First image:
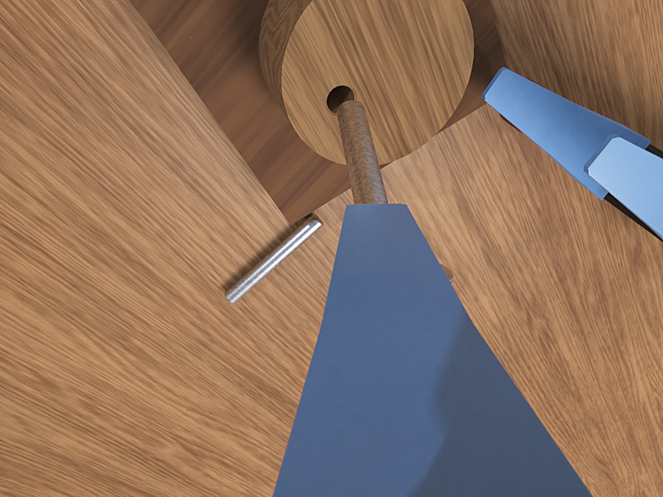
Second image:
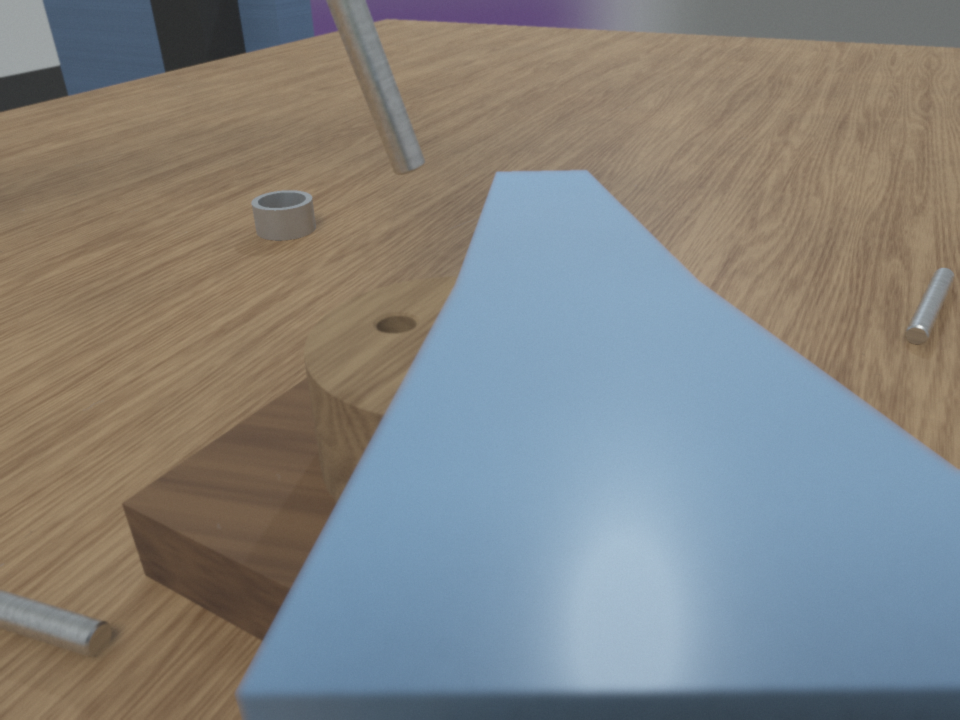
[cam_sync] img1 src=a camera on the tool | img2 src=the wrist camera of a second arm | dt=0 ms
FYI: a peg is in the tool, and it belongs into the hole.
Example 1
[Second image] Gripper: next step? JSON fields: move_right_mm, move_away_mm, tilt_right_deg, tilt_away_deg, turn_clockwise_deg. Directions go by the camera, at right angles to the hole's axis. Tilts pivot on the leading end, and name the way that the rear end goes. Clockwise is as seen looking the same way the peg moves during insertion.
{"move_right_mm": -6.8, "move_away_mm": -14.7, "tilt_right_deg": 17, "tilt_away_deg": -4, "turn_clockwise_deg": 0}
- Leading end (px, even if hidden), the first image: [350, 111]
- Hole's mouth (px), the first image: [341, 100]
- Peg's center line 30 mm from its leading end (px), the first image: [365, 179]
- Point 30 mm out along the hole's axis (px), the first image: [371, 134]
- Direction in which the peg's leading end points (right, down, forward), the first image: [-0.12, -0.77, 0.63]
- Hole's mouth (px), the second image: [396, 322]
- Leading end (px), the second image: [410, 169]
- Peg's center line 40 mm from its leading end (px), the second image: [350, 12]
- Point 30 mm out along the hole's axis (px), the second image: [387, 216]
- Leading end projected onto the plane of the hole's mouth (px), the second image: [418, 297]
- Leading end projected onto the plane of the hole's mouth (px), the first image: [314, 70]
